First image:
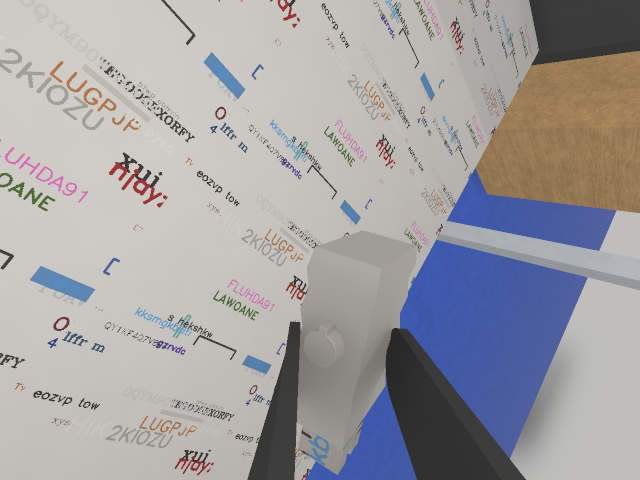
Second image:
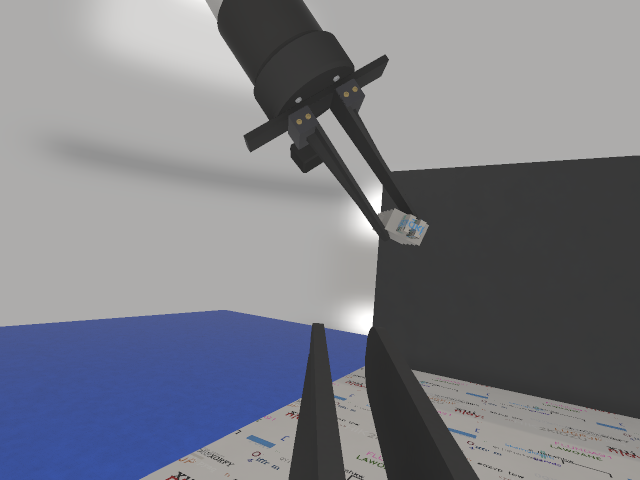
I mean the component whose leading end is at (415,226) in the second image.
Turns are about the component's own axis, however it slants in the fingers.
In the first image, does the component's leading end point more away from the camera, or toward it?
away

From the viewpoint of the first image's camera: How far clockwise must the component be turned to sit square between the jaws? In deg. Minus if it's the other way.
-32
